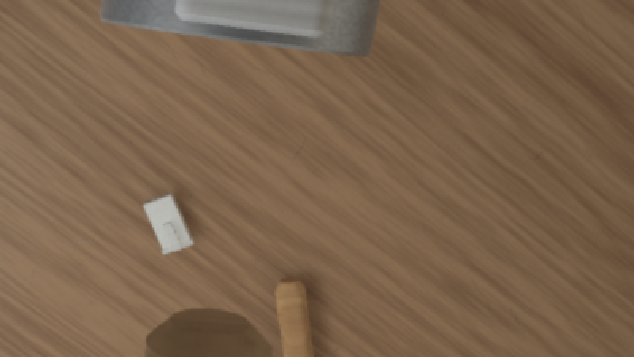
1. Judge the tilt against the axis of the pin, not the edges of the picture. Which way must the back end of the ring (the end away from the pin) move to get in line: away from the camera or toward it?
Away from the camera
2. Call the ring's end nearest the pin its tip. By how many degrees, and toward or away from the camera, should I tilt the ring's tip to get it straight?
2.1 degrees, toward the camera.
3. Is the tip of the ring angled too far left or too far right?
Too far left
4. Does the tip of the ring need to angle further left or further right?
Further right
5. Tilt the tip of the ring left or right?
Right
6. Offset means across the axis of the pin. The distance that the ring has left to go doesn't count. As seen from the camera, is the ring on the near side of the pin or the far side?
far
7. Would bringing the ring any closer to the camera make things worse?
No
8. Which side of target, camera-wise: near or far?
Far.
